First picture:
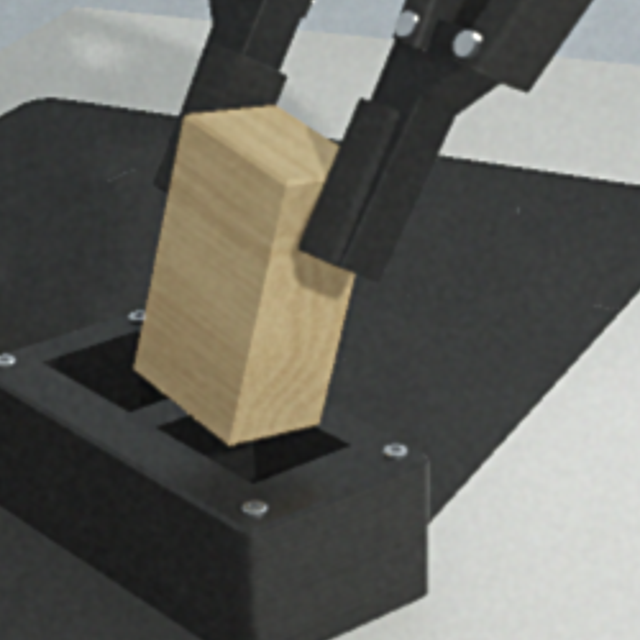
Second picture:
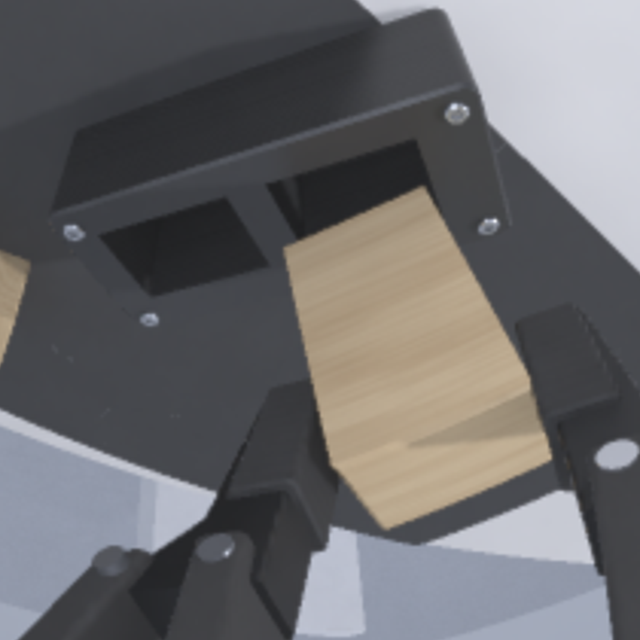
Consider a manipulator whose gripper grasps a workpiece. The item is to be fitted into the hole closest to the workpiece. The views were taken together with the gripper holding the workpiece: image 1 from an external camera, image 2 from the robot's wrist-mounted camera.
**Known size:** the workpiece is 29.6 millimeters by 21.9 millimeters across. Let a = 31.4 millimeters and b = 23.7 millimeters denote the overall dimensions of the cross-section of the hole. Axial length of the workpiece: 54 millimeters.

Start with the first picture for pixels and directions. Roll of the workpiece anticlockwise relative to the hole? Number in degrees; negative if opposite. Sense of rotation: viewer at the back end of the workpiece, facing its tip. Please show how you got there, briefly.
Across its tip, its midline runs from [183, 408] to [266, 390]
Matched to the hole, that would run from [182, 408] to [267, 391]
So it's rolled about 1° anticlockwise
=> 1
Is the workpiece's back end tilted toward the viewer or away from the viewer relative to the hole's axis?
Toward
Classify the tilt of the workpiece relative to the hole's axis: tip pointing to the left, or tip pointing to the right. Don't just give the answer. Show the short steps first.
Tip at [225, 399]
50 mm back along its center line: [277, 160]
If it were straight, that would be at [215, 150]
The difference has a component of 62.3 px to the right
At about 5.55 px/mm, that's 62.3 / 5.55 = 11.2 mm
Its back end leans asin(11.2 / 50) = 13° that way, so its tip points to the left
=> Left
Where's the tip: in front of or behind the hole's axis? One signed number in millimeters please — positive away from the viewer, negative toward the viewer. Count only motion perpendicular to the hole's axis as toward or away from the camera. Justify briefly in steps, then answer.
The first picture: tip at [225, 399], hole at [252, 436]
The second picture: tip at [371, 254], hole at [357, 201]
Let g be the gap along the axis, d the offset away from the first picture's camera, and s the offset to the right in the first picture
s ≈ -4.9 mm
In the first picture it looks 7.1 mm out along the axis: 0.89 g + 0.45 d = 7.1
In the second picture it looks 1.4 mm across the axis (right is positive): -0.91 d + 0.41 s = 1.4
Solving: g = 9.9 mm, d = -3.7 mm
=> -3.7
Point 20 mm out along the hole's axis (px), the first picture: [249, 341]
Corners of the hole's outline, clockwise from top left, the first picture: [154, 427], [251, 392], [351, 445], [253, 484]
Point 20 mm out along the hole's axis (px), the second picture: [367, 275]
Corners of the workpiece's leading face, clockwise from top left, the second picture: [288, 247], [420, 189], [448, 261], [327, 314]
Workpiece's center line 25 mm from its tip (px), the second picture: [403, 338]
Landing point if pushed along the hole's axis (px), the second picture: [366, 220]
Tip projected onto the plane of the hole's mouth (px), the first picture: [227, 446]
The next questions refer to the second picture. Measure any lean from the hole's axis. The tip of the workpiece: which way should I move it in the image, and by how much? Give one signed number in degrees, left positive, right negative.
-8°
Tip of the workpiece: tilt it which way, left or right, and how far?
8° to the right
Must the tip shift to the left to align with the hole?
Yes
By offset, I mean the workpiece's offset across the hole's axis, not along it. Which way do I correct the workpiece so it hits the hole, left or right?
left
